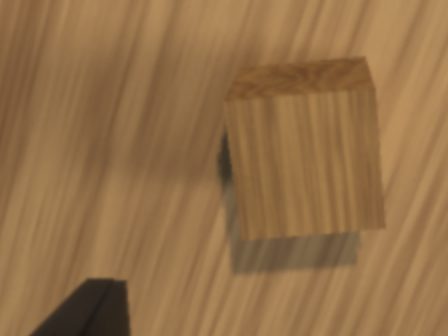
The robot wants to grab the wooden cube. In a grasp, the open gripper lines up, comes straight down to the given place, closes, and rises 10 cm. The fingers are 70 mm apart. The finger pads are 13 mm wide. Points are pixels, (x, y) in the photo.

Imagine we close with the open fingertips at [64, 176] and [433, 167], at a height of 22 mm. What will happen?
It's held firmly, and lifts cleanly.
